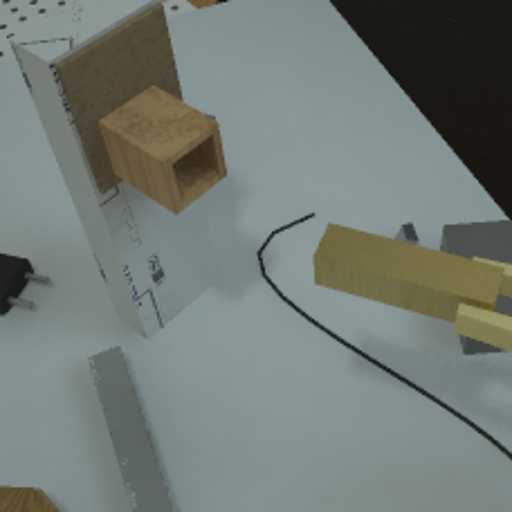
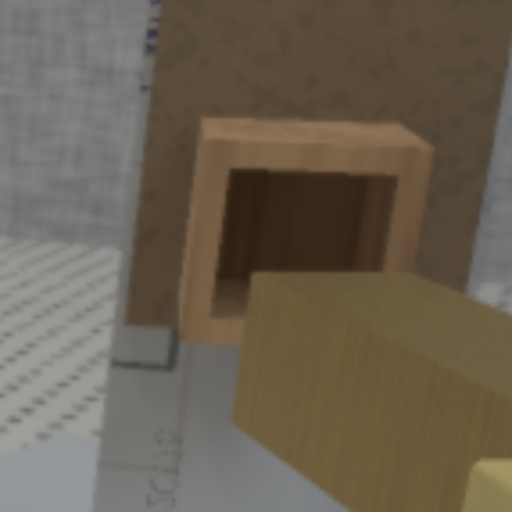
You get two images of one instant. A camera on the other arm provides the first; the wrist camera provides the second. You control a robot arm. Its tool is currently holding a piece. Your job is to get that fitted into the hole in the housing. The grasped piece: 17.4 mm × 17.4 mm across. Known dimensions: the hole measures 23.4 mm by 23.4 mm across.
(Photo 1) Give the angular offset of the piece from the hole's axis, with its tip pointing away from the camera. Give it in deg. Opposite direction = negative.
-12.2

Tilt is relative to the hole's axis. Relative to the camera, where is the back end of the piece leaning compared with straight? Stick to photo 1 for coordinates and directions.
Away from the camera
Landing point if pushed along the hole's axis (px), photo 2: (281, 248)
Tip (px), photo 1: (321, 253)
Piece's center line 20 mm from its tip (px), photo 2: (406, 397)
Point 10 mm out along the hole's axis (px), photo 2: (305, 259)
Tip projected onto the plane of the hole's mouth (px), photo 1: (192, 172)
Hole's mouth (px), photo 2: (301, 248)
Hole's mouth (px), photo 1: (197, 169)
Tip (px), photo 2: (317, 347)

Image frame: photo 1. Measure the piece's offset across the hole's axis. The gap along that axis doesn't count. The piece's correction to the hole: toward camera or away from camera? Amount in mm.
Away from camera, 1.4 mm.

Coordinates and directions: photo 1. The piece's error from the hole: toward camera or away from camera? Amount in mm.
Toward camera, 1.4 mm.

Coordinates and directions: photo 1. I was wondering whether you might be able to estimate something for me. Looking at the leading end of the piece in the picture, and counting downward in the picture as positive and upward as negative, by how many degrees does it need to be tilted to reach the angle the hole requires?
-16.4°

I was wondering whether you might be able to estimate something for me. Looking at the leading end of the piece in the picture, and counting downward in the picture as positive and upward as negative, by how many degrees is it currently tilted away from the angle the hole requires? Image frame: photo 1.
+16.4°

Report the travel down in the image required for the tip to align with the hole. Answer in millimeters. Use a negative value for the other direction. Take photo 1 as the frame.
-2.4
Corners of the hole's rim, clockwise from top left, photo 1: (172, 164), (212, 134), (219, 173), (181, 203)
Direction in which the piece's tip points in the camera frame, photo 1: [-0.94, -0.25, 0.24]
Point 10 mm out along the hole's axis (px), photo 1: (213, 179)

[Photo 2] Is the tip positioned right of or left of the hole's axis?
Left
